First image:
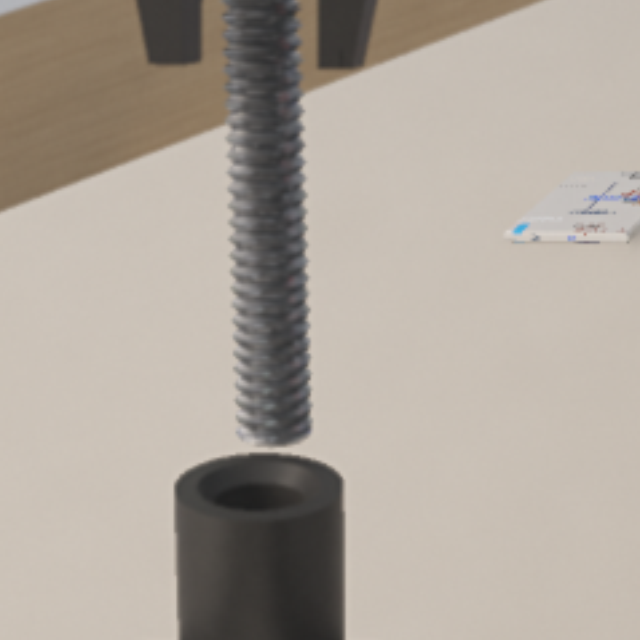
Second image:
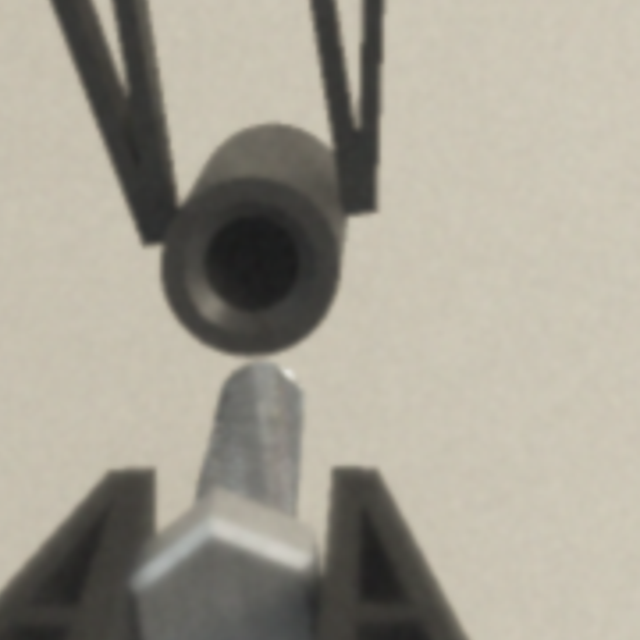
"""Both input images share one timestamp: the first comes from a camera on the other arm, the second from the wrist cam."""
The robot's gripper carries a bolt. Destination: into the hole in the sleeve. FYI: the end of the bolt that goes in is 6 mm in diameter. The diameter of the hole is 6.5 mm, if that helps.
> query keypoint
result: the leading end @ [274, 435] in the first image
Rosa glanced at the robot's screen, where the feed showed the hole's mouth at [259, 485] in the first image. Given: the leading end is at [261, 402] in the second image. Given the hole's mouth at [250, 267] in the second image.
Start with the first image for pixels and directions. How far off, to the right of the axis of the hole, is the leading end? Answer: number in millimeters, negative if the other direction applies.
1.2

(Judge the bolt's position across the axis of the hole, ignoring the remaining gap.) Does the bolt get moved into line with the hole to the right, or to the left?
left
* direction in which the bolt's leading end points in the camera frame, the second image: [-0.01, -0.03, 1.00]

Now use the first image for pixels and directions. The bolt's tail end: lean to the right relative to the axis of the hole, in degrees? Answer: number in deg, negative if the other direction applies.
-1

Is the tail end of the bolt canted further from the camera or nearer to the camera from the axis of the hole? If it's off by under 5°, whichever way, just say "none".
none

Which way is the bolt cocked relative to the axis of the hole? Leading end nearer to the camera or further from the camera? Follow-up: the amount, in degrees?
nearer, 1°
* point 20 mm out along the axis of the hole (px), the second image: [229, 329]
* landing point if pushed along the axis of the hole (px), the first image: [274, 437]
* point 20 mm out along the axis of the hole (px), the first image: [254, 215]
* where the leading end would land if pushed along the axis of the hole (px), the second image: [261, 402]
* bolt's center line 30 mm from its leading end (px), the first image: [262, 45]

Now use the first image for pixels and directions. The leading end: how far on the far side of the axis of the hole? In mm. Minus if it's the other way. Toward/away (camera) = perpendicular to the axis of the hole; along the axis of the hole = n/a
9.0
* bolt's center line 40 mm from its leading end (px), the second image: [230, 603]
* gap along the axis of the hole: 0.2 mm
